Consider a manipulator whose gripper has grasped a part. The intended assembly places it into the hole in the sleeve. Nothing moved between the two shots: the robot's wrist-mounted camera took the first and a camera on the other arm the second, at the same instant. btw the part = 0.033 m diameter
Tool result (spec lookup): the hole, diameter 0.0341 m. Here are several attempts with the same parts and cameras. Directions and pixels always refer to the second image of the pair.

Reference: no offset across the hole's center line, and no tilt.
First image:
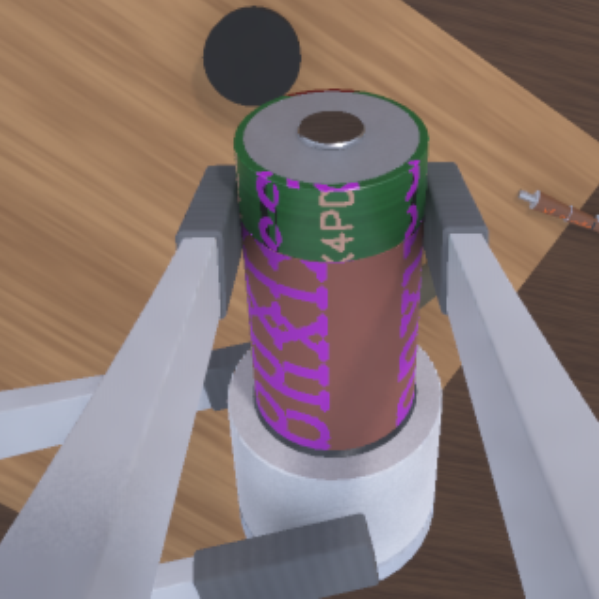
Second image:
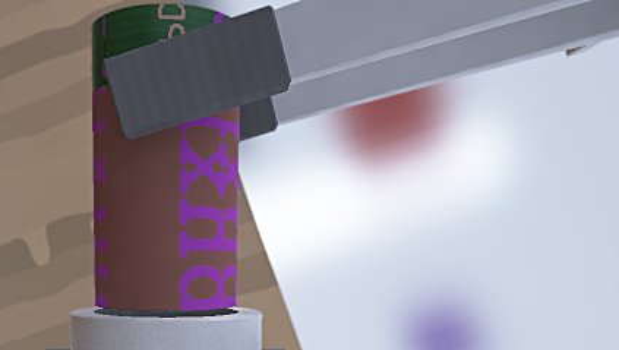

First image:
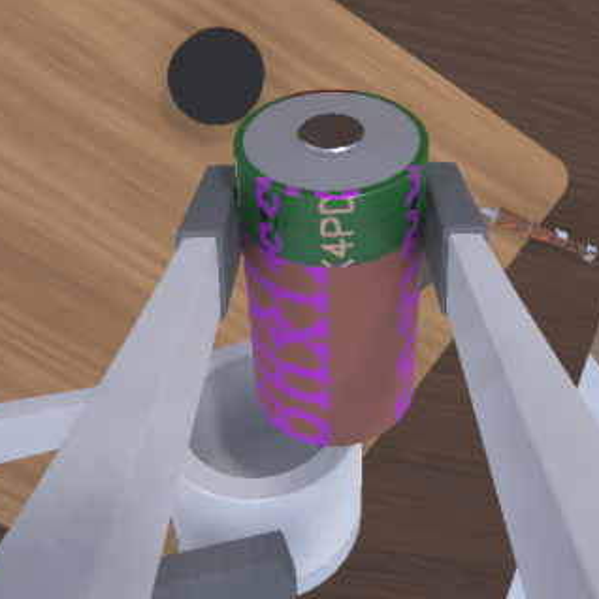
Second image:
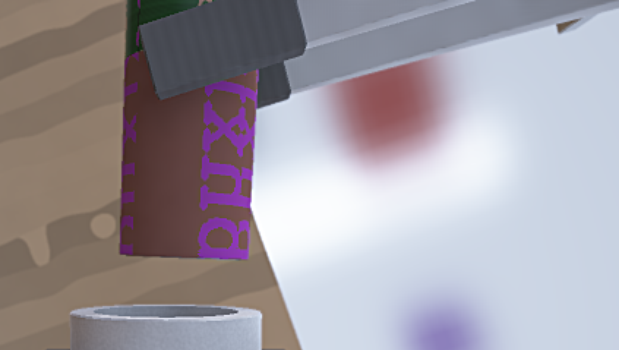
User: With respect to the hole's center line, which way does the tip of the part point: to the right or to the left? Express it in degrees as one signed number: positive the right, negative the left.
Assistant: -2
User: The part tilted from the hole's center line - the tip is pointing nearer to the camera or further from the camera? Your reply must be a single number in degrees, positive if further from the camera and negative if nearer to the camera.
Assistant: 0
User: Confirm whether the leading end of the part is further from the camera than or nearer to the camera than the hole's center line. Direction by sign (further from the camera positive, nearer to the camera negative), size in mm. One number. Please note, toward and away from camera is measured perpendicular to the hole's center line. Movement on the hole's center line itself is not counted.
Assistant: 16
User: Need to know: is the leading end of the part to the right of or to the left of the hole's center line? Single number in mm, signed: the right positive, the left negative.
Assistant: 4

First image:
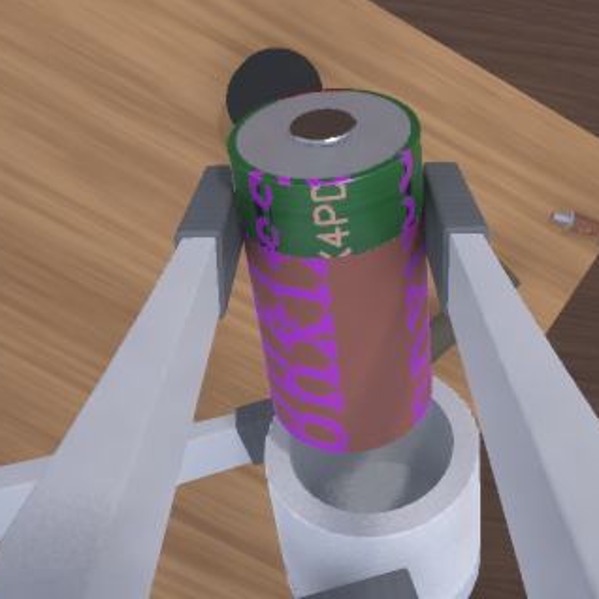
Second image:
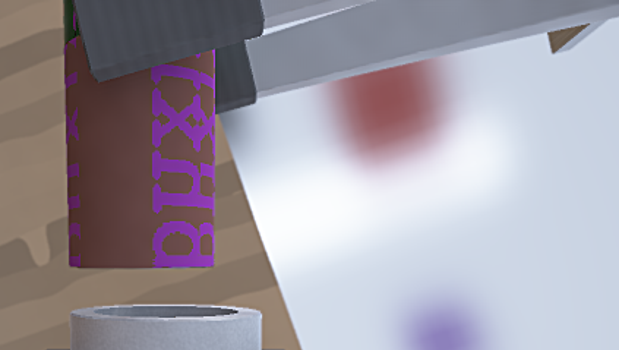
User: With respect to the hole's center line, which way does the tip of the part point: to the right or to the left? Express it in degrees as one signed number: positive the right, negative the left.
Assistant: 0
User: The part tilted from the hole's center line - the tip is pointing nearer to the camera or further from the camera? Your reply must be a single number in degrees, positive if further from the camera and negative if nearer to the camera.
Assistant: 0
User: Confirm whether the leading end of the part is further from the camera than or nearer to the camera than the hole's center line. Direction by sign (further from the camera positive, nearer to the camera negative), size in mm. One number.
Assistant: -2
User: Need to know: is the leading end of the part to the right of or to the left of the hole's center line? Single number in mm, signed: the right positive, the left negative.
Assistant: -5
